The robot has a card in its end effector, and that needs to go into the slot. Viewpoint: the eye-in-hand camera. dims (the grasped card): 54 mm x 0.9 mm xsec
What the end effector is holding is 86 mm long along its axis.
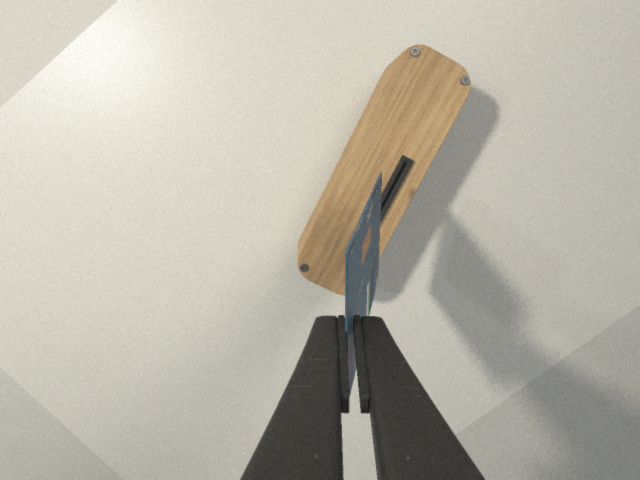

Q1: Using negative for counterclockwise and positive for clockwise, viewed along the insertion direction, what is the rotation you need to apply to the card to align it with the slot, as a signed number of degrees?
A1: +27°

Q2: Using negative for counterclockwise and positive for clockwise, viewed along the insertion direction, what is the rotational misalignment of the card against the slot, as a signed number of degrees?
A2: -27°

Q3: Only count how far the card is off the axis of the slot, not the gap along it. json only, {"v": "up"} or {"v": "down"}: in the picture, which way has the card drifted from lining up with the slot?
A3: {"v": "down"}

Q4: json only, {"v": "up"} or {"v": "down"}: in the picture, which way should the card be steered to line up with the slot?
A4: {"v": "up"}

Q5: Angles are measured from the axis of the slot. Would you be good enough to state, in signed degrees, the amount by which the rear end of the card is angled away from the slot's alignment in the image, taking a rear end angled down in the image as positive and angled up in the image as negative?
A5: +11°

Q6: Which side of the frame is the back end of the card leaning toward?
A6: Left

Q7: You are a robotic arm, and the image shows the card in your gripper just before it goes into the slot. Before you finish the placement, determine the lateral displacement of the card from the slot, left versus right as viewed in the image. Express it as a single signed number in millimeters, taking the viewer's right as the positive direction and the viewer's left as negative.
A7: -4 mm
